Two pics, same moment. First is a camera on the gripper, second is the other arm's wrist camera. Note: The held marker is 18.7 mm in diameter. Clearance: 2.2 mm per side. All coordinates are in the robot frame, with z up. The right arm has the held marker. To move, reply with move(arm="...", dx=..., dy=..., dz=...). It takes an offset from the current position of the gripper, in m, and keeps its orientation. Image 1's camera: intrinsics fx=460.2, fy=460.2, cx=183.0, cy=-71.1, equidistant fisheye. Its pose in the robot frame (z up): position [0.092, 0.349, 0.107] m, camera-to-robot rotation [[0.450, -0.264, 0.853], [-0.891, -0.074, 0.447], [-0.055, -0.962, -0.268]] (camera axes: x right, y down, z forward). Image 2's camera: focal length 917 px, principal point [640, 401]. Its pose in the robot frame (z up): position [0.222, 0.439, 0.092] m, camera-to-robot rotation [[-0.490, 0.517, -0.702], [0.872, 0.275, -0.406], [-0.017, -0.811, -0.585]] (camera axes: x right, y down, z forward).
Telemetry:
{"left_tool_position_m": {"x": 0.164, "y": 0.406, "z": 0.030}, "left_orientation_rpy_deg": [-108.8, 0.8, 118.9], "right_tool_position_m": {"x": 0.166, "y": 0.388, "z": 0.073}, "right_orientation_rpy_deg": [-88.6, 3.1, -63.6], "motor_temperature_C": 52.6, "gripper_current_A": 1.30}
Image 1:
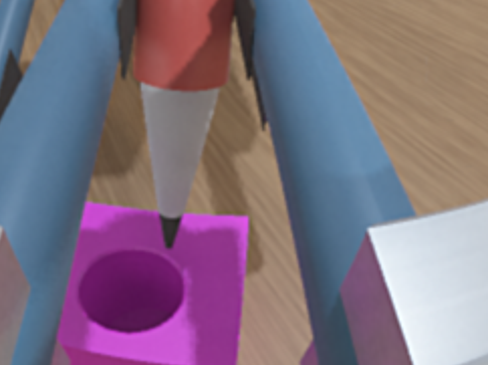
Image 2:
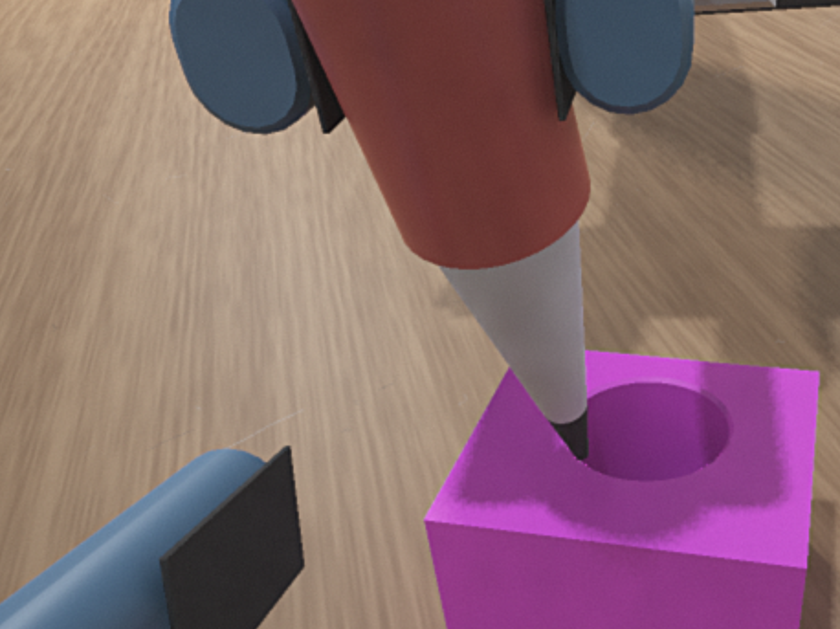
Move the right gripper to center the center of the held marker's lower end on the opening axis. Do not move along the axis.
move(arm="right", dx=-0.013, dy=0.003, dz=0.000)
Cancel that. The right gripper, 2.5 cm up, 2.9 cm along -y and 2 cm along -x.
move(arm="right", dx=-0.020, dy=-0.029, dz=0.025)
